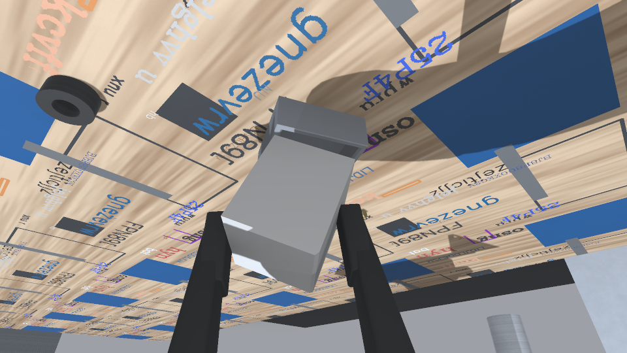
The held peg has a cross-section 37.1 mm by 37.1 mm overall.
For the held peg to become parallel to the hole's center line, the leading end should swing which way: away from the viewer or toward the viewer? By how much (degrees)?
Toward, 8°

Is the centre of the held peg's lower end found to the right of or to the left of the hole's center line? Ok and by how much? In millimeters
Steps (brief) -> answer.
Leading end at [312, 172], hole at [308, 163]
Gap along the axis ≈ 9.4 mm
Pushed straight in, it lands at [312, 156]
Its miss has a component of 3.9 px to the right
Scale that way ≈ 2.0 px/mm
Offset = 3.9 / 2.0 = 2.0 mm
Final answer: Right, 2.0 mm

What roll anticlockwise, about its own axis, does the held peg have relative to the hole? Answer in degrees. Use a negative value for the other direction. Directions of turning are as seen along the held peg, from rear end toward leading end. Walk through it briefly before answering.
Across its leading end, its midline runs from [279, 162] to [347, 183]
Matched to the hole, that would run from [280, 155] to [344, 190]
So it's rolled about 18° anticlockwise
Final answer: 18

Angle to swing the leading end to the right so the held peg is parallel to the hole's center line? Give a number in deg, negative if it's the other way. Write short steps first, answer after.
Leading end at [312, 172]
30 mm back along its center line: [287, 222]
If it were straight, that would be at [312, 231]
The difference has a component of 25.0 px to the left
At about 2.37 px/mm, that's 25.0 / 2.37 = 10.5 mm
Its rear end leans asin(10.5 / 30) = 20° that way, so its leading end points to the right
Final answer: -20

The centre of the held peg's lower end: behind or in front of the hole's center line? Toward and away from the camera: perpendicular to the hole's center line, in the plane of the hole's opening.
In front

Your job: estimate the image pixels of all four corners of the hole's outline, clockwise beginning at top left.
[282, 131], [359, 149], [328, 188], [263, 175]

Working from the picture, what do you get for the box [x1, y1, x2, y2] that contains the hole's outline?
[263, 131, 359, 188]

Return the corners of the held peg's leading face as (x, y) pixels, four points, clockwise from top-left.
[278, 135], [353, 158], [342, 205], [279, 184]

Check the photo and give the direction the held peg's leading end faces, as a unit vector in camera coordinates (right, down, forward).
[0.34, -0.71, 0.62]

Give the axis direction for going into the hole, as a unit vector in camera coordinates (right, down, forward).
[-0.01, -0.83, 0.55]
